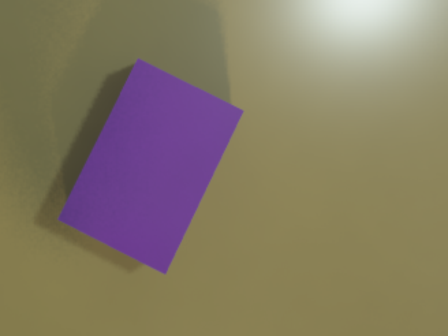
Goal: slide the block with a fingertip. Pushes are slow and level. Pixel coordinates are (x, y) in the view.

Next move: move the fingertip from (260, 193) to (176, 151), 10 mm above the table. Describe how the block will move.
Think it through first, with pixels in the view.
In the view, it goes mostly left.
The center of mass is at (150, 160).
The push's line passes above the center of mass.
Pushing left, above the center of mass, turns it counterclockwise.
Answer: It slides, and turns counterclockwise by about 10° (seen from above).
